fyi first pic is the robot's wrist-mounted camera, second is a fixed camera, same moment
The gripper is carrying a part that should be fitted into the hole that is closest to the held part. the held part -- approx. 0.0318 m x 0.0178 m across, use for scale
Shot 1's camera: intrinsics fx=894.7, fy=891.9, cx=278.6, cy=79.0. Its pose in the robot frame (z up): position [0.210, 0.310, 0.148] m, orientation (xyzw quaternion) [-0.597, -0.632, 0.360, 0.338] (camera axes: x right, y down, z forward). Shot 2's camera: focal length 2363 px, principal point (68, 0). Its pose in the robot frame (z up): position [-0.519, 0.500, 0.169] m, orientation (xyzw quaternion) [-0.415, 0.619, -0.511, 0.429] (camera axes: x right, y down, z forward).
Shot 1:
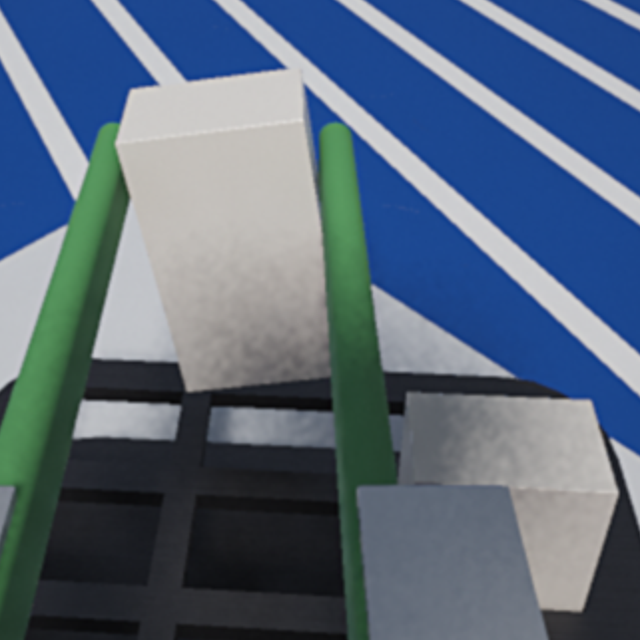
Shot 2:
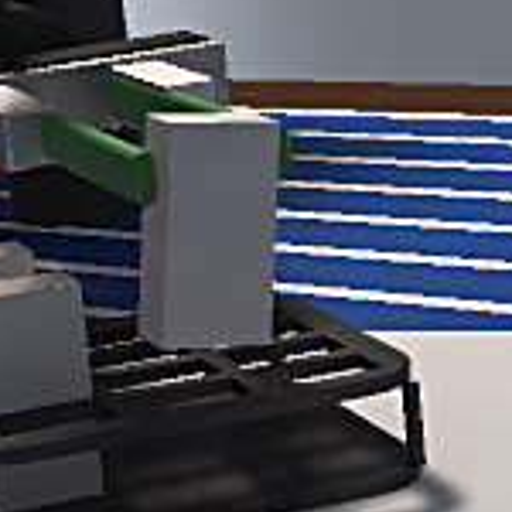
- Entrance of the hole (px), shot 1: (282, 432)
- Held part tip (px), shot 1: (266, 350)
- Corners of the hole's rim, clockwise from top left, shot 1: (211, 392), (359, 399), (360, 475), (199, 466)
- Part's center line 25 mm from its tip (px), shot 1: (246, 259)
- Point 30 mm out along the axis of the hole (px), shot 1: (282, 330)
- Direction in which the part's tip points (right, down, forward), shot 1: [0.15, 0.86, 0.49]
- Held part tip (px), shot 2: (204, 340)
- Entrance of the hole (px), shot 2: (188, 395)
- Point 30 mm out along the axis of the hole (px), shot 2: (177, 289)
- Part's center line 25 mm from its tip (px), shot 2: (207, 249)
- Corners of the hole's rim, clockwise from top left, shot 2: (122, 397), (231, 377), (255, 392), (143, 413)
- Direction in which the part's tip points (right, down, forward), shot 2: [-0.03, 1.00, 0.07]
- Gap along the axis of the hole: 16.5 mm
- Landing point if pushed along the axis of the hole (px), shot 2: (210, 398)
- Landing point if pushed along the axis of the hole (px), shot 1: (266, 403)
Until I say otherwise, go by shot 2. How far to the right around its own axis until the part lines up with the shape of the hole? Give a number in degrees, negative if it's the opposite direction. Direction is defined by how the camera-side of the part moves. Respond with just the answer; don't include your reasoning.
-3
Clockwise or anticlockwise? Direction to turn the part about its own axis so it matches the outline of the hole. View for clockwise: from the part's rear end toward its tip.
Clockwise
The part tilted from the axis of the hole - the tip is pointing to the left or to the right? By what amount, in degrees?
Left, 8°
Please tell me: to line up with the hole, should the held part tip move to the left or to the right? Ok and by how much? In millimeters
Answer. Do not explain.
Left, 5.9 mm
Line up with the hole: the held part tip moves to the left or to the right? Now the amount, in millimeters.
Left, 5.9 mm
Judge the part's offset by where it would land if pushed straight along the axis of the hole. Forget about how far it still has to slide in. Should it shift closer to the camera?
No
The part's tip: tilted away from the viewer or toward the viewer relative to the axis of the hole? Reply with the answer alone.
Toward
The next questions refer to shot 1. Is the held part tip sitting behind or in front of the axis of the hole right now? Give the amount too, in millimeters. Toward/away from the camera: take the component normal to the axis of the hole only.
Behind, 7.4 mm
